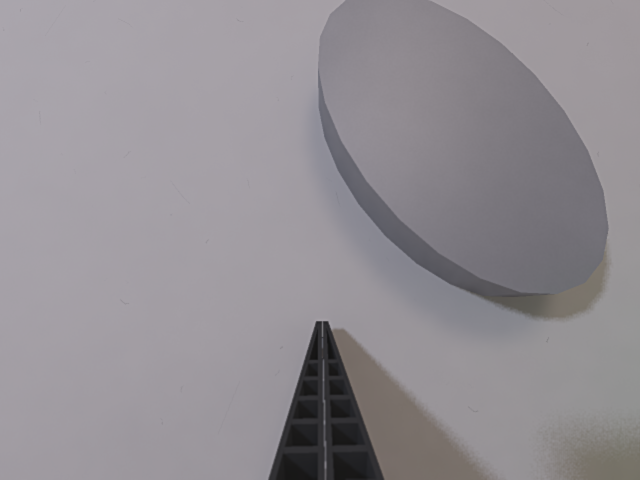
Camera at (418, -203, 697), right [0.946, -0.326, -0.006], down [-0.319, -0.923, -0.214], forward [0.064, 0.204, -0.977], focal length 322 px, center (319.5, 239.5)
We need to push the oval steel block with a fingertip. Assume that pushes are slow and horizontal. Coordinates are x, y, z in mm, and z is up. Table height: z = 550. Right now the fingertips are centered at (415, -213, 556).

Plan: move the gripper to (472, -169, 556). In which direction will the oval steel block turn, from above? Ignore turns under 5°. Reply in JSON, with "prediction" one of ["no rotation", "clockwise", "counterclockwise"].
{"prediction": "no rotation"}

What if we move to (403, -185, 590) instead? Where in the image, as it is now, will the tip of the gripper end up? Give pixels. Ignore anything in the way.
(260, 272)

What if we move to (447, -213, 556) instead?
(393, 311)

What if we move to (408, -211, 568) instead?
(301, 339)
